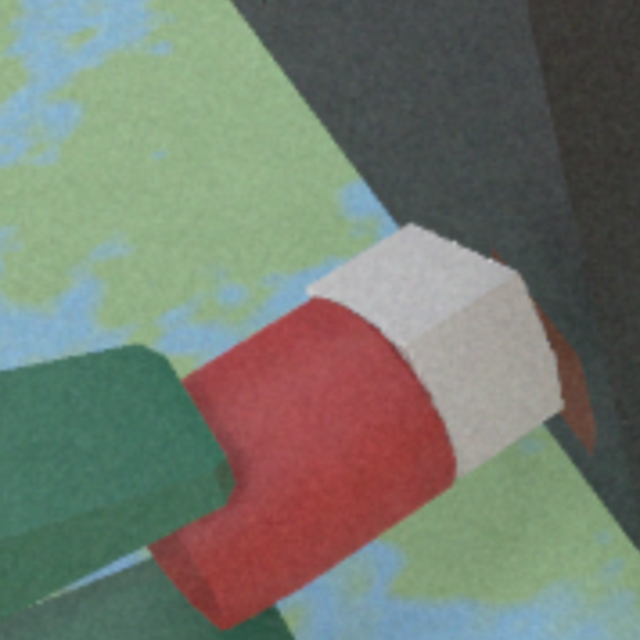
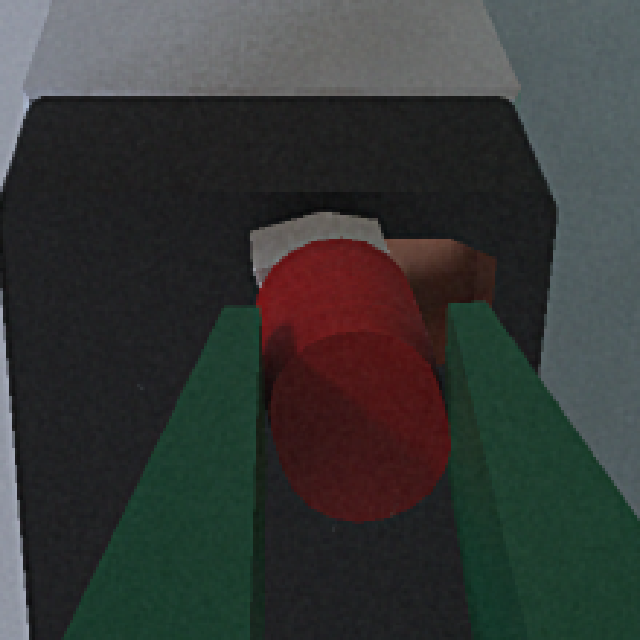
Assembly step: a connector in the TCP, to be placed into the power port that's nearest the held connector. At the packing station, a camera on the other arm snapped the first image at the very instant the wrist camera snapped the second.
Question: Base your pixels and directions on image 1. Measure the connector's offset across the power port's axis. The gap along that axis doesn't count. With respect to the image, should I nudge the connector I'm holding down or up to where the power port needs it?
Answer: down

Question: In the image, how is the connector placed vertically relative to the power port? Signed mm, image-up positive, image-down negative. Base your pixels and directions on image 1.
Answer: +4.8 mm

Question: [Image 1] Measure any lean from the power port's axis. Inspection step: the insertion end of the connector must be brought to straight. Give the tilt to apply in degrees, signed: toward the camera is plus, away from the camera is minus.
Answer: 7°

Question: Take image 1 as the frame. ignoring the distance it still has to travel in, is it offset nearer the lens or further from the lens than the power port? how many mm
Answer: nearer the lens, 12.4 mm

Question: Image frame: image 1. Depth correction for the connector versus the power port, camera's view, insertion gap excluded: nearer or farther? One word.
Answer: farther

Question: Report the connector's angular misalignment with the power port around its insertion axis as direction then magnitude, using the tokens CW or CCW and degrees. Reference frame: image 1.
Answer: CCW 15

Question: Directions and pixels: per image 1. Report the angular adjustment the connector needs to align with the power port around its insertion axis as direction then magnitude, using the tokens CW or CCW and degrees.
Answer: CW 15

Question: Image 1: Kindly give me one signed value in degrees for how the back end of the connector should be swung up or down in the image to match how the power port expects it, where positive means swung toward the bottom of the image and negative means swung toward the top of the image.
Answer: -8°

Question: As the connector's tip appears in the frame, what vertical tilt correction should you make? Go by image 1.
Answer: Tip tilted down
